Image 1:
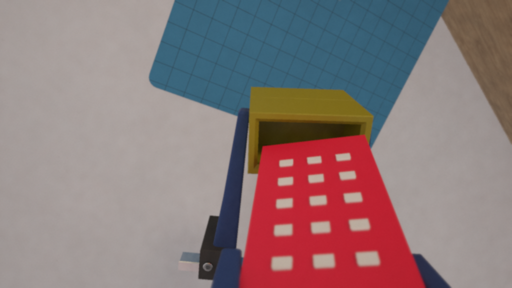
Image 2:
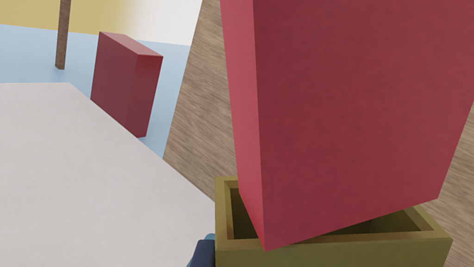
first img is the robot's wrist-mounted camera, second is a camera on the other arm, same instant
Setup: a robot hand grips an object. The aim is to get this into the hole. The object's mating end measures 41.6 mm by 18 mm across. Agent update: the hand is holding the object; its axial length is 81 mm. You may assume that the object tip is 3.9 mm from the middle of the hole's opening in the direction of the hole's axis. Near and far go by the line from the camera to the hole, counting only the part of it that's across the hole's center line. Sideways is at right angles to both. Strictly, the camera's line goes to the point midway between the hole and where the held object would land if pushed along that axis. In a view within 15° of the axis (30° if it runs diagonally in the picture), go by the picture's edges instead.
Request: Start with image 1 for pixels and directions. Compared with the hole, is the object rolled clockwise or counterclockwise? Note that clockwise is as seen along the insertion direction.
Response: Counterclockwise

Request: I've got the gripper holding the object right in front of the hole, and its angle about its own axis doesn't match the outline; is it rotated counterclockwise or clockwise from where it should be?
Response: It's rotated 12° counterclockwise from where it should be.

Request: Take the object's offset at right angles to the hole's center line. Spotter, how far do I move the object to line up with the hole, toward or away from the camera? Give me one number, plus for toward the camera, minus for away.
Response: +4.5 mm

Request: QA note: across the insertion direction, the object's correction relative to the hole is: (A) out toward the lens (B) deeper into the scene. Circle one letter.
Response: A

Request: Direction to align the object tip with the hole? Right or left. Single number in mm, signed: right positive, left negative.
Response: -0.4

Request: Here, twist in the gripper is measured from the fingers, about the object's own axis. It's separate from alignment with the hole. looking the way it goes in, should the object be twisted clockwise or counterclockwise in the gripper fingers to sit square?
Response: clockwise

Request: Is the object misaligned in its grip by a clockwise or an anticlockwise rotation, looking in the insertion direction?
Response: Anticlockwise

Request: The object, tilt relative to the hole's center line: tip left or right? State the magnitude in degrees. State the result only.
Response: 8° right

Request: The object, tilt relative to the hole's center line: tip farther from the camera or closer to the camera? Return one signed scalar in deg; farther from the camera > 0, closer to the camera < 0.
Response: -5

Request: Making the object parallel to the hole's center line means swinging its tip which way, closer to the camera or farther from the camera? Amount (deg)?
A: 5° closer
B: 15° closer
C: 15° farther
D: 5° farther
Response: D

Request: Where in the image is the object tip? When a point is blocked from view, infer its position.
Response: [314, 158]

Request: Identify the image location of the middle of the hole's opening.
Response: [308, 146]

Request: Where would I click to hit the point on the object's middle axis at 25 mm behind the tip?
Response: [318, 193]

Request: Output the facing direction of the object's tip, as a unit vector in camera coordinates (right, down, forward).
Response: [0.10, -0.48, 0.87]

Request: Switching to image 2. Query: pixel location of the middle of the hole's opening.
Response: [317, 202]

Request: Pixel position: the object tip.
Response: [333, 198]

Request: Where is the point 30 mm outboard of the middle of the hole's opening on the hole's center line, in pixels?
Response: [333, 88]

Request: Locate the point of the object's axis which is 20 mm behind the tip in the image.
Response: [342, 127]

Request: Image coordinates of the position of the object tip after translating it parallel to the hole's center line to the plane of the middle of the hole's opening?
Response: [331, 212]

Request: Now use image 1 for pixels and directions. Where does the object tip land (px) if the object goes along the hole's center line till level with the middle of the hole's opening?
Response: [313, 154]
